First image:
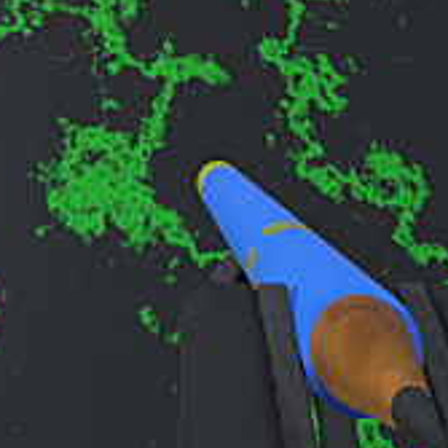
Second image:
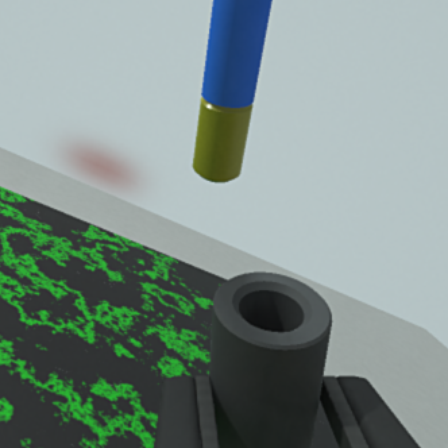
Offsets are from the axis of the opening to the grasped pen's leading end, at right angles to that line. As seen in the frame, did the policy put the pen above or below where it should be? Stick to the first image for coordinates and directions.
Above
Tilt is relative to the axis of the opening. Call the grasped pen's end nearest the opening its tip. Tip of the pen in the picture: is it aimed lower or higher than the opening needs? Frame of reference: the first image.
higher
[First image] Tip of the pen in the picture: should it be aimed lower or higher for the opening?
lower
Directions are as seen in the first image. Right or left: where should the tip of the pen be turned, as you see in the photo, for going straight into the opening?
right
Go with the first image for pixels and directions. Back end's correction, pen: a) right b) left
b
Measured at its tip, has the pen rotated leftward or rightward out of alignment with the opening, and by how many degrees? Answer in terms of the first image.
Leftward, 4°
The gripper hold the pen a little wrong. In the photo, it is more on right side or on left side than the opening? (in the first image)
Left side
